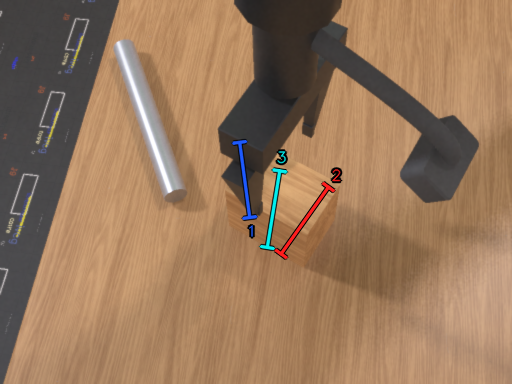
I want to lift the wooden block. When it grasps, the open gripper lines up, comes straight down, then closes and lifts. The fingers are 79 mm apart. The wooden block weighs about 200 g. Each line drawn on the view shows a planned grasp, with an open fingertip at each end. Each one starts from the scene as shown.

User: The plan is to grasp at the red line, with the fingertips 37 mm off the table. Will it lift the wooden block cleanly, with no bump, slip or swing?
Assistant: Yes

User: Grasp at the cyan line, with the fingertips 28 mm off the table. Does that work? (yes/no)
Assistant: yes
